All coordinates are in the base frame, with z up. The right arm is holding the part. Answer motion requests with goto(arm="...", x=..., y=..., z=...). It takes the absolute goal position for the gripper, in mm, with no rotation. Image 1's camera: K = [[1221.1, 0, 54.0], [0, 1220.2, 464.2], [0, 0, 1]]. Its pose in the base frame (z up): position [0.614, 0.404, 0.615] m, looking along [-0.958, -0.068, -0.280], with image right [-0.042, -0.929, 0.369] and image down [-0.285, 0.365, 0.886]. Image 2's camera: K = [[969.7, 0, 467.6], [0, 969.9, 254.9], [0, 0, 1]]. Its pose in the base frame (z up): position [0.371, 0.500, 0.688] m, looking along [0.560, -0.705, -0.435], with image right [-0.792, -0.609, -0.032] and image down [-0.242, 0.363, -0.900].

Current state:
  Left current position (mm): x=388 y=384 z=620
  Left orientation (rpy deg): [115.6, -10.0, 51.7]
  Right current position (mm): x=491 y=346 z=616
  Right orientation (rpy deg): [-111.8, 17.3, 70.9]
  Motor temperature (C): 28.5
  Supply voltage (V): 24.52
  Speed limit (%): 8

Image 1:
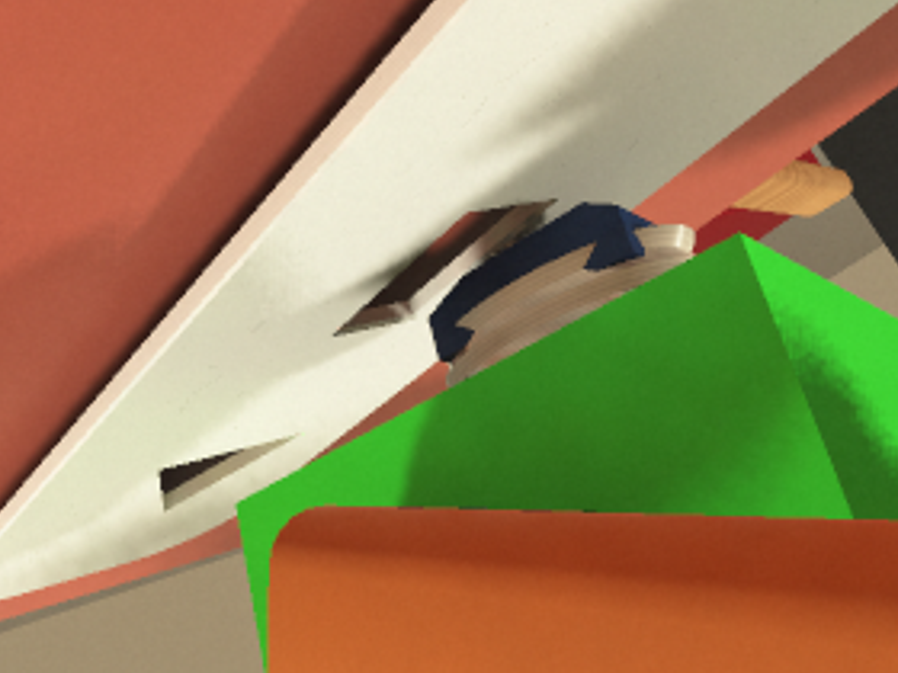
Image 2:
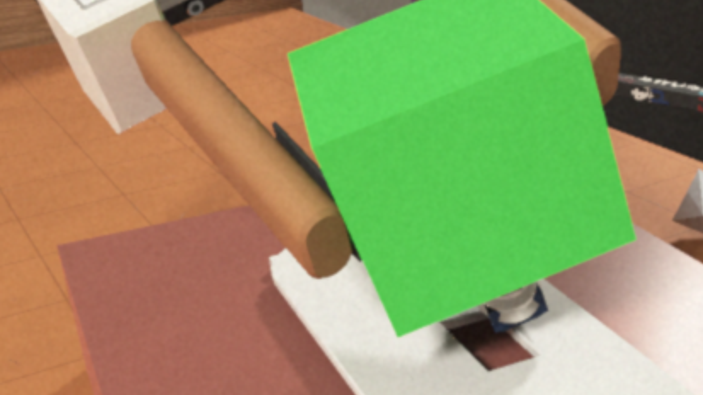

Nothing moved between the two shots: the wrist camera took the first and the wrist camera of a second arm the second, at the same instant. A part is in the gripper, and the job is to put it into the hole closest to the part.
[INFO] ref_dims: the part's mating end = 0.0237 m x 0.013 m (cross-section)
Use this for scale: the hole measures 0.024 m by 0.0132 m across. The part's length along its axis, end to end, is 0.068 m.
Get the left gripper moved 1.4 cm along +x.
goto(arm="left", x=402, y=384, z=620)
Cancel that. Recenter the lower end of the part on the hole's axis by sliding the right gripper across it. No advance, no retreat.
goto(arm="right", x=490, y=357, z=616)
